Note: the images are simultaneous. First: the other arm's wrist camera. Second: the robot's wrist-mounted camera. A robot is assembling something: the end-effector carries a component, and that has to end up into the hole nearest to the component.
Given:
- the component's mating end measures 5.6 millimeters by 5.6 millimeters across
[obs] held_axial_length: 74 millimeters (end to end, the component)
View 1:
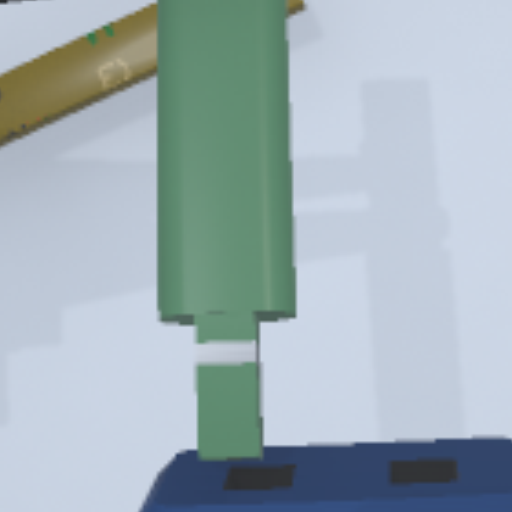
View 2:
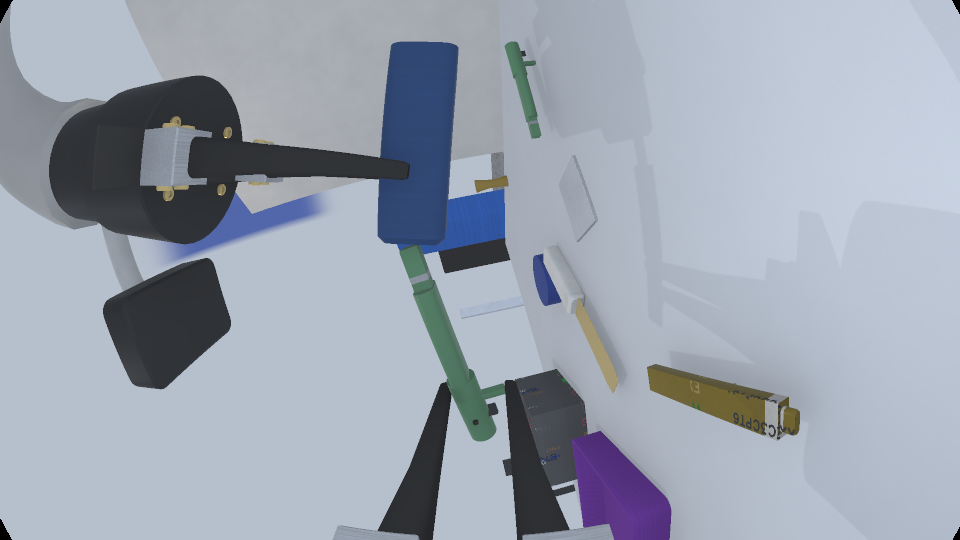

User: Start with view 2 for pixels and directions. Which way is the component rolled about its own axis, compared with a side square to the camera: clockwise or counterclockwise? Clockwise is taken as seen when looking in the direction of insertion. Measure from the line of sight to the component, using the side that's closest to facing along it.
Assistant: Counterclockwise
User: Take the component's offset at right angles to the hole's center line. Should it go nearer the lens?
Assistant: No
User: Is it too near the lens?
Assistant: Yes
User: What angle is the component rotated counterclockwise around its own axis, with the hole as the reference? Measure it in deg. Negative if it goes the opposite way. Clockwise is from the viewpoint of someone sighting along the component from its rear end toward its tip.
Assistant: 3
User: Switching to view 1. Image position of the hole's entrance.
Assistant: (259, 477)
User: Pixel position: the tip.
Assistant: (232, 459)
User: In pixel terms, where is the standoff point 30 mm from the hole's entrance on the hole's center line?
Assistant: (236, 155)
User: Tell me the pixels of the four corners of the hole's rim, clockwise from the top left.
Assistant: (230, 467), (296, 464), (291, 488), (221, 490)
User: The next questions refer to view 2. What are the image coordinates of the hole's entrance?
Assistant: (410, 239)
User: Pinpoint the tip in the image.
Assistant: (409, 246)
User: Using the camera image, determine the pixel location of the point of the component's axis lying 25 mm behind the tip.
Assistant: (437, 320)
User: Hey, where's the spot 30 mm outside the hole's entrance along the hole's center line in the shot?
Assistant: (409, 330)
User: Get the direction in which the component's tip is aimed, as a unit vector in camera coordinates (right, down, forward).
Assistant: [-0.30, -0.92, -0.25]
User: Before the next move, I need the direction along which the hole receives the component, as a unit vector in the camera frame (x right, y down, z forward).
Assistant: [0.07, -0.97, -0.24]
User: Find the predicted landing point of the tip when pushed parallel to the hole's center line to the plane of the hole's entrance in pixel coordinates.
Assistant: (409, 240)
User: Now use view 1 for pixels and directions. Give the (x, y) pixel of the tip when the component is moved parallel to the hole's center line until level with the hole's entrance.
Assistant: (233, 478)
